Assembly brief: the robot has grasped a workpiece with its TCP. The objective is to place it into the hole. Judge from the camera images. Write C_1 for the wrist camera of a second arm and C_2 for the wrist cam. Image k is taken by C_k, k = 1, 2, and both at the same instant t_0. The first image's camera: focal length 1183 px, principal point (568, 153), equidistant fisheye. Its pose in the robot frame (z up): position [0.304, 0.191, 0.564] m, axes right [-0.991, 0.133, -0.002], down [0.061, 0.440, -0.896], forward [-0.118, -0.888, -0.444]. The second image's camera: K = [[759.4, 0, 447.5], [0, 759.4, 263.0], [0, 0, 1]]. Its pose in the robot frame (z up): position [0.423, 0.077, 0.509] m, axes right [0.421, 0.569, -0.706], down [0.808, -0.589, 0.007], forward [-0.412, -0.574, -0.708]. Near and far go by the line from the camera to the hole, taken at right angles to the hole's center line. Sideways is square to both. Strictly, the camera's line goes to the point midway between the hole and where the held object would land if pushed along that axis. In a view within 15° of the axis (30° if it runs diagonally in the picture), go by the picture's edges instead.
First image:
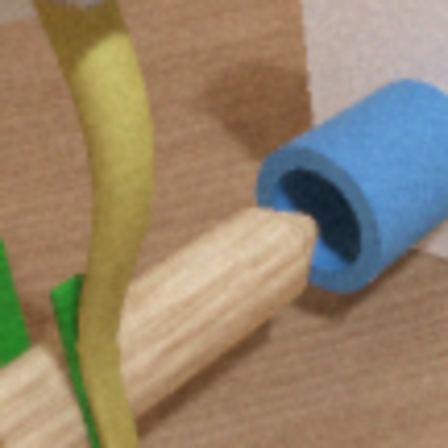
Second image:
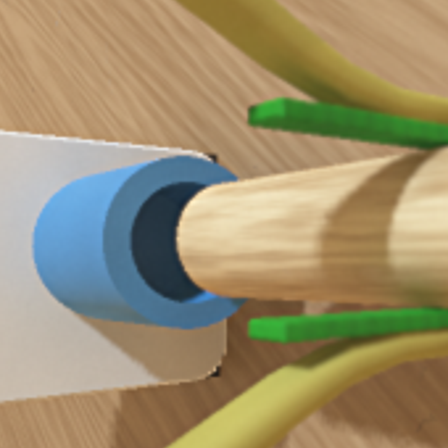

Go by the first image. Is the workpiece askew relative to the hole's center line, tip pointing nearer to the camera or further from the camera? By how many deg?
0°

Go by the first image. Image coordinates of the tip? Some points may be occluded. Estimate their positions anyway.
(306, 227)

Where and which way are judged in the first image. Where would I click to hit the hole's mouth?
(316, 220)

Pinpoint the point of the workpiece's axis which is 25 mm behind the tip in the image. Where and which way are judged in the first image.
(232, 279)

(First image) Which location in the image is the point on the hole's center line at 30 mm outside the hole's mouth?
(227, 282)

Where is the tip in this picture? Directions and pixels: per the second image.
(199, 242)

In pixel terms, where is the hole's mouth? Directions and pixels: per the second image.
(191, 242)

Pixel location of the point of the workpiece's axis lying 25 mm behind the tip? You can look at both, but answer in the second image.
(263, 238)

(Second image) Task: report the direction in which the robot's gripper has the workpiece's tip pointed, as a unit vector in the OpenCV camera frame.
[-0.71, 0.01, 0.71]

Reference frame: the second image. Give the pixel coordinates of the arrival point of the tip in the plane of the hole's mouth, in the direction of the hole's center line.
(191, 242)

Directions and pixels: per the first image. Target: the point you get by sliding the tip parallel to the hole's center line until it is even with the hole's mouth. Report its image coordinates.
(316, 220)
